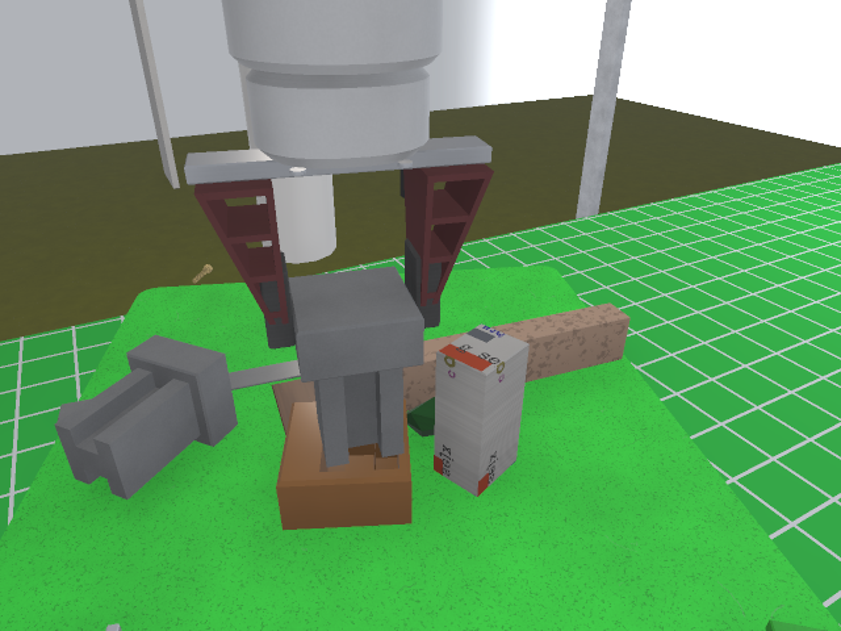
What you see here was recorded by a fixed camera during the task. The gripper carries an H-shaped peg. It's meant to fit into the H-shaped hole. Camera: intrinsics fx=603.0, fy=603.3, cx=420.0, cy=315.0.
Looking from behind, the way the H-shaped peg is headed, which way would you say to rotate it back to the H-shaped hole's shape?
Clockwise.
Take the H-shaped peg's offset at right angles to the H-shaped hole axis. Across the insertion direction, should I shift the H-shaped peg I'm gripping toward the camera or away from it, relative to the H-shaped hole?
I should shift it away from the camera.
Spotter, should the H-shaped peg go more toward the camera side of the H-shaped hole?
No
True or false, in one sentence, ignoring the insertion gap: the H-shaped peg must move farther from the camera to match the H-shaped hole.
True, it must move farther from the camera.
